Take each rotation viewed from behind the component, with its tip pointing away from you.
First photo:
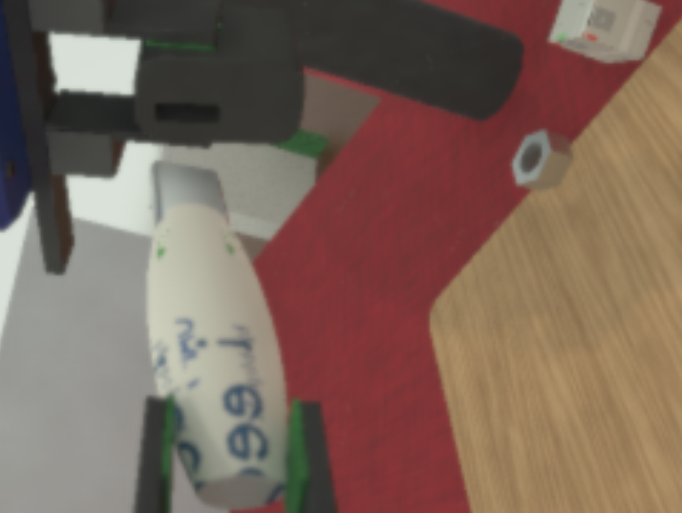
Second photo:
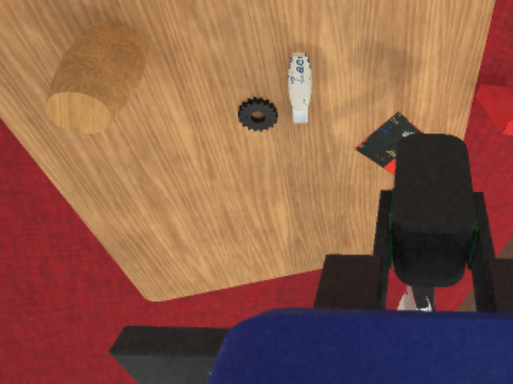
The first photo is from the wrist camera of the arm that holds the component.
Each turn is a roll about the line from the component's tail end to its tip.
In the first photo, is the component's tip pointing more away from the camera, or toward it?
away
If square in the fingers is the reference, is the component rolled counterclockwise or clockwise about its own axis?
clockwise
